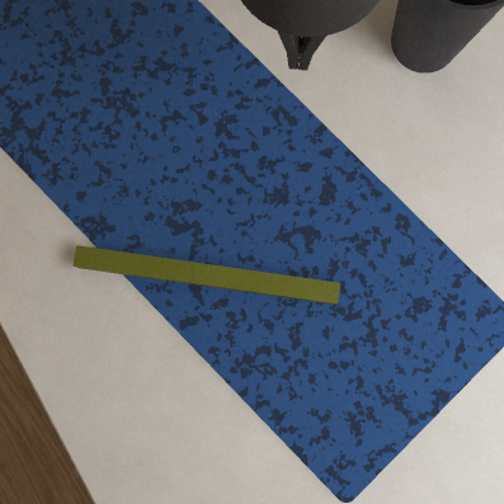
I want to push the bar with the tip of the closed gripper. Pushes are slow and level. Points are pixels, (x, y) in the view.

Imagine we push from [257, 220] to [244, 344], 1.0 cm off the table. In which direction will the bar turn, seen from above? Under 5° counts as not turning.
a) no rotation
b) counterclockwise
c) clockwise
c
